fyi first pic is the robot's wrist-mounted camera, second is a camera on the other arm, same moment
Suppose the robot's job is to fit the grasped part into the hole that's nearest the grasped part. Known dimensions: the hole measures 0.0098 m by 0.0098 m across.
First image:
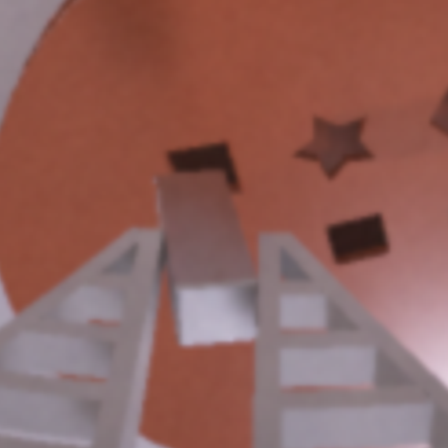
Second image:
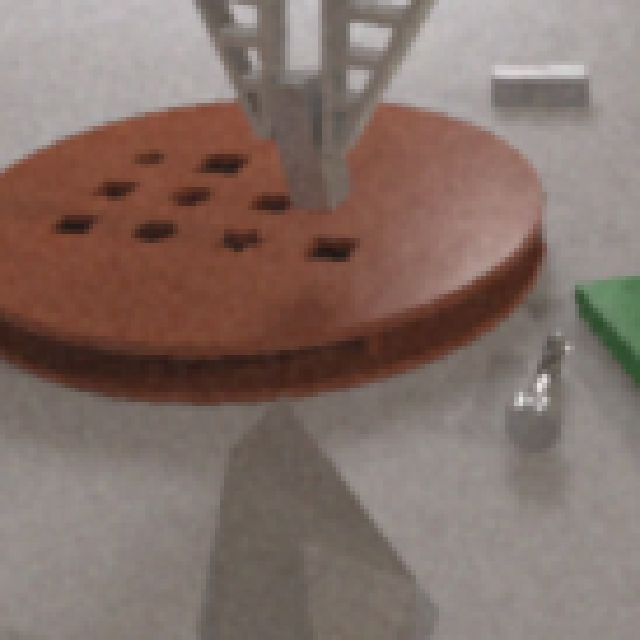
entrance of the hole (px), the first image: [203, 172]
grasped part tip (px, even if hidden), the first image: [190, 198]
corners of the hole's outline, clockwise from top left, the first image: [165, 153], [227, 142], [241, 191], [180, 201]
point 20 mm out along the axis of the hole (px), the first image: [203, 248]
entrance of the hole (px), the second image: [330, 248]
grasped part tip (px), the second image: [323, 202]
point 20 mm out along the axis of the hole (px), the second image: [323, 161]
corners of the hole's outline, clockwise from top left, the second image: [315, 236], [358, 240], [345, 260], [301, 256]
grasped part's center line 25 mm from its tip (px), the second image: [297, 92]
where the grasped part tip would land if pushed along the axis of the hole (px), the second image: [328, 257]
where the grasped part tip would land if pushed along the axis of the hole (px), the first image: [191, 153]
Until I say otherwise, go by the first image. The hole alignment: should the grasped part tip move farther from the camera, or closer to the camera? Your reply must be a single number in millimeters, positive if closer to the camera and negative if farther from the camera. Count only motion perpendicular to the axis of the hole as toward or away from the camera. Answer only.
-4
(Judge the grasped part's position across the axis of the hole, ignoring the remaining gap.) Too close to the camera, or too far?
Too close.
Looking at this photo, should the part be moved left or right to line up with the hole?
It should be moved right.
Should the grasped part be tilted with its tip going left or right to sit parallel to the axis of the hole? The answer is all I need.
right
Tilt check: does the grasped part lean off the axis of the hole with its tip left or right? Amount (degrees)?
left, 7°
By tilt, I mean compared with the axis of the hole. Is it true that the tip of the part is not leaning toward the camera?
Yes
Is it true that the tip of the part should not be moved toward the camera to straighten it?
No
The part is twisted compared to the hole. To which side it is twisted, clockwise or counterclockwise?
Clockwise
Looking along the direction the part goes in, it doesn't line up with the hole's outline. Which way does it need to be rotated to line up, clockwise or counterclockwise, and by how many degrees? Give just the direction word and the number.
counterclockwise 12
